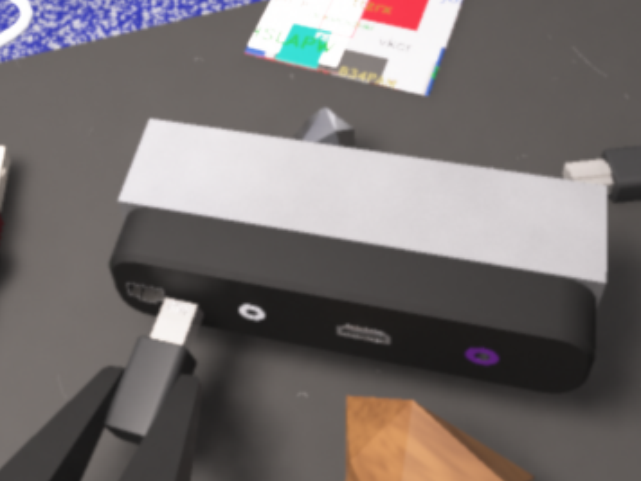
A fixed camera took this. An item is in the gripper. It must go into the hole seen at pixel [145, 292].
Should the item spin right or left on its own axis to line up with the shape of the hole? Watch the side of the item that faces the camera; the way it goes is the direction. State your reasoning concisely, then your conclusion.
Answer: Across its leading end, its midline runs from (169, 302) to (200, 308)
Matched to the hole, that would run from (168, 300) to (201, 310)
So it's rolled about 11° left
Answer: right

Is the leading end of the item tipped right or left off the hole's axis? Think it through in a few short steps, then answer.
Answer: Leading end at (185, 305)
30 mm back along its center line: (150, 393)
If it were straight, that would be at (158, 391)
The difference has a component of 6.2 px left
At about 3.25 px/mm, that's 6.2 / 3.25 = 1.9 mm
Its back end leans asin(1.9 / 30) = 4° that way, so its leading end points right
Answer: right

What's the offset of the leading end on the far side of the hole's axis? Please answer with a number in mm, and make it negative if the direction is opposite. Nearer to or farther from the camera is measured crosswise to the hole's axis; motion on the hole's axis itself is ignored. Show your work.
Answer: Leading end at (185, 305), hole at (145, 292)
Gap along the axis ≈ 2.4 mm
Pushed straight in, it lands at (186, 299)
Its miss has a component of 6.5 px to the near side
Scale that way ≈ 1.39 px/mm
Offset = 6.5 / 1.39 = 4.7 mm
Answer: -4.7

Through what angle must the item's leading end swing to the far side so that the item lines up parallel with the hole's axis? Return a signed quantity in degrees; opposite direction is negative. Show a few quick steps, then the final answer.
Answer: Leading end at (185, 305)
30 mm back along its center line: (150, 393)
If it were straight, that would be at (158, 391)
The difference has a component of 5.3 px to the far side
At about 1.25 px/mm, that's 5.3 / 1.25 = 4.2 mm
Its back end leans asin(4.2 / 30) = 8° that way, so its leading end points to the near side
Answer: 8
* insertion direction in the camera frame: [0.26, -0.73, 0.64]
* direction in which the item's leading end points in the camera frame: [0.34, -0.79, 0.52]
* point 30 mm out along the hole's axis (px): (117, 376)
